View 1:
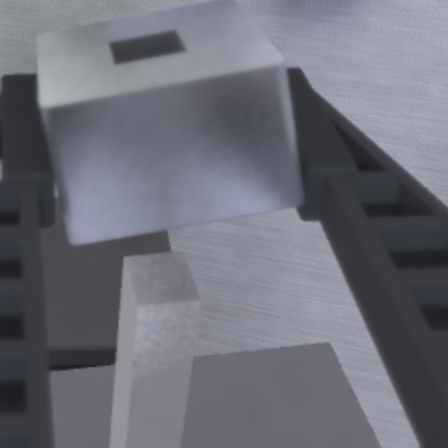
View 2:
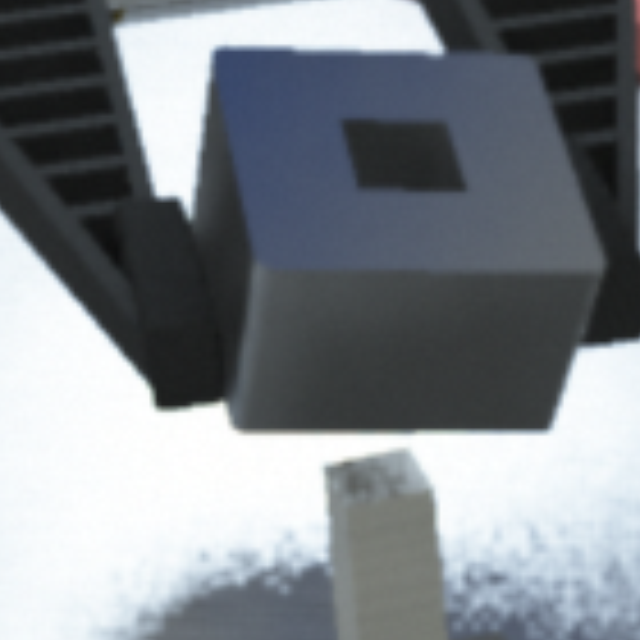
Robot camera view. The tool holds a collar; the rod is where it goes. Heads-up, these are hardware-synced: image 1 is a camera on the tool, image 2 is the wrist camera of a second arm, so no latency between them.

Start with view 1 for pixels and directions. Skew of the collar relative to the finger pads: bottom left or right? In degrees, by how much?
10 degrees right
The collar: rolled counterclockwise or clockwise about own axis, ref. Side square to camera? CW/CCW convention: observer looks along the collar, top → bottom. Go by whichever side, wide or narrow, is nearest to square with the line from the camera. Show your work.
Across its bottom, its midline runs from (63, 192) to (276, 154)
Square to the camera, that would run from (63, 189) to (277, 157)
So it's rolled about 4° counterclockwise
Answer: Counterclockwise
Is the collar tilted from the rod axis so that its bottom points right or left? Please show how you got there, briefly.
Bottom at (169, 173)
10 mm back along its center line: (157, 111)
If it were straight, that would be at (174, 120)
The difference has a component of 17.9 px left
At about 7.12 px/mm, that's 17.9 / 7.12 = 2.5 mm
Its top leans asin(2.5 / 10) = 14° that way, so its bottom points right
Answer: Right
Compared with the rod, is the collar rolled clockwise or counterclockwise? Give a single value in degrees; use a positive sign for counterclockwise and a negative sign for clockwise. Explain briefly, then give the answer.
Across its bottom, its midline runs from (63, 192) to (276, 154)
Matched to the rod, that would run from (64, 197) to (272, 150)
So it's rolled about 6° clockwise
Answer: -6
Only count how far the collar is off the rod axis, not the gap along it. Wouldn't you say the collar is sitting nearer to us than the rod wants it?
No
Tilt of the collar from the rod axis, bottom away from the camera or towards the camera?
Towards
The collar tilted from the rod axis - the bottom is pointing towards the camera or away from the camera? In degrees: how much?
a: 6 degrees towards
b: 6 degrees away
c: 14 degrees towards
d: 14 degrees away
c
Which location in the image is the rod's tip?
(161, 277)
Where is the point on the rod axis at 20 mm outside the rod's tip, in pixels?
(171, 180)
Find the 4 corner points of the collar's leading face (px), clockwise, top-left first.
(59, 148), (250, 113), (308, 206), (68, 248)
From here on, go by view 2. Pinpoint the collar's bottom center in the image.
(366, 322)
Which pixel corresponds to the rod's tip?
(377, 474)
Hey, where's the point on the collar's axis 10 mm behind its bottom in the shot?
(384, 241)
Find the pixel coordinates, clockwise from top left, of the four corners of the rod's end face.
(320, 463), (408, 444), (436, 486), (345, 507)
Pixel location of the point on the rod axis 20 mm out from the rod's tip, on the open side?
(362, 296)
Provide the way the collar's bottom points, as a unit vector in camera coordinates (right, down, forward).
[-0.15, 0.62, 0.77]
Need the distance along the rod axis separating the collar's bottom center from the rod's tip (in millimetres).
18.6
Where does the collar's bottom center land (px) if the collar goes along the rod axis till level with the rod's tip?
(381, 489)
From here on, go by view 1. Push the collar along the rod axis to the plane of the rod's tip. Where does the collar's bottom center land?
(159, 262)
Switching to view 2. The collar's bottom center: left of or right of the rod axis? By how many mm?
0.2 mm right
